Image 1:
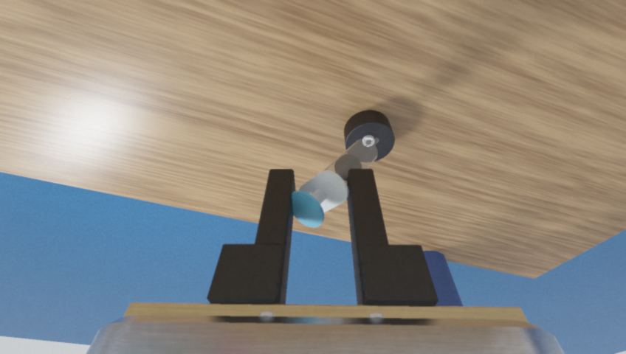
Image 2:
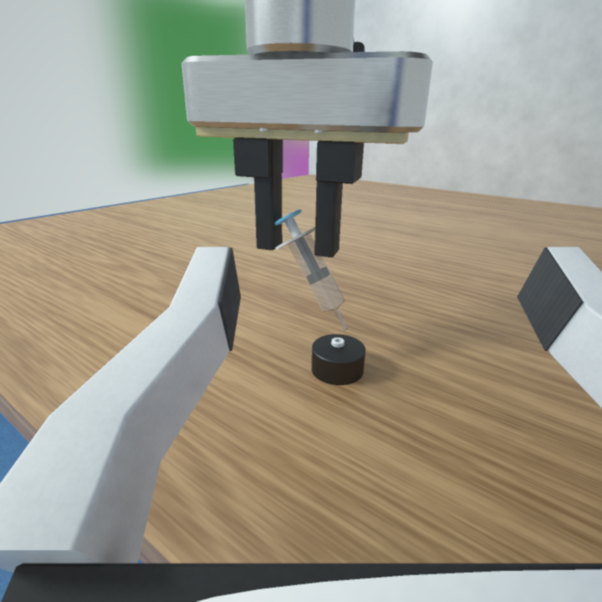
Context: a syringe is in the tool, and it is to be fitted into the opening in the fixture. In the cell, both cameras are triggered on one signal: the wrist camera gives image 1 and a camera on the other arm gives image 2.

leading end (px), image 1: (376, 139)
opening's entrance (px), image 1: (368, 142)
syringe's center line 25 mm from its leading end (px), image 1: (361, 155)
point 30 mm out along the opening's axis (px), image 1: (374, 168)
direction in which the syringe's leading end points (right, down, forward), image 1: [0.56, -0.49, 0.67]
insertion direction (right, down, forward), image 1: [0.02, -0.68, 0.73]
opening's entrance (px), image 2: (338, 340)
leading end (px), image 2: (346, 329)
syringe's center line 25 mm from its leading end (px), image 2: (329, 298)
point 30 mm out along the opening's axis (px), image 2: (340, 301)
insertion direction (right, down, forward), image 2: [-0.02, 0.91, 0.42]
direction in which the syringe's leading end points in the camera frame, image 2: [0.46, 0.88, 0.11]
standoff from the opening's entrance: 0.62 cm
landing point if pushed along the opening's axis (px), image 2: (345, 336)
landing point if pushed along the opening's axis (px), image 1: (375, 134)
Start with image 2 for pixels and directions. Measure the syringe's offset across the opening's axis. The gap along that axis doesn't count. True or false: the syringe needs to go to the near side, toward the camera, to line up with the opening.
True
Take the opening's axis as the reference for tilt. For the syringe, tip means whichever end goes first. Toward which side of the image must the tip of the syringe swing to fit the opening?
Left
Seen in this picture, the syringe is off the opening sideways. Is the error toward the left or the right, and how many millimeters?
Toward the right, 5.1 mm
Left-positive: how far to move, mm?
5.1 mm
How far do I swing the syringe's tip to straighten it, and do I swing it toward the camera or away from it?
14.4°, away from the camera
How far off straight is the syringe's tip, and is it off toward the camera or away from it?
14.4°, toward the camera
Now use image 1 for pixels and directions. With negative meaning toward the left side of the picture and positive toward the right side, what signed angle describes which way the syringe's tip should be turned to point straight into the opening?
-28.7°
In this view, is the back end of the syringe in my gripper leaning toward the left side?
Yes
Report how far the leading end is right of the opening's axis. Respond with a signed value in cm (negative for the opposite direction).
0.57
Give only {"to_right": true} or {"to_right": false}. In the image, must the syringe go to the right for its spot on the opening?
{"to_right": false}
